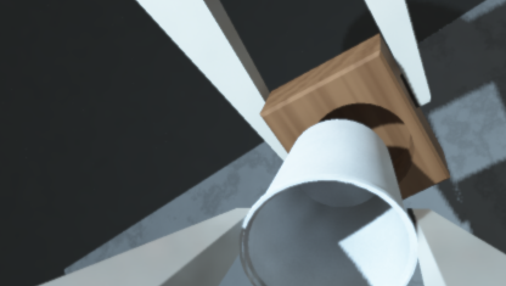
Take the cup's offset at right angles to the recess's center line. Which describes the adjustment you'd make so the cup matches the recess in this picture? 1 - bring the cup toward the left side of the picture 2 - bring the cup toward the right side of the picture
2

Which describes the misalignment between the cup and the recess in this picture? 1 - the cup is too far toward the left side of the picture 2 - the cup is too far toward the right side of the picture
1

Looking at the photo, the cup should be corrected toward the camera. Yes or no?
Yes

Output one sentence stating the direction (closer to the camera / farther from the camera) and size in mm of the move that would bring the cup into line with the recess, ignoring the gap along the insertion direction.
Move it 2.8 mm closer to the camera.

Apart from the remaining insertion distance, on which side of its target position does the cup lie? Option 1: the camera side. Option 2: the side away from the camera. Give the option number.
2
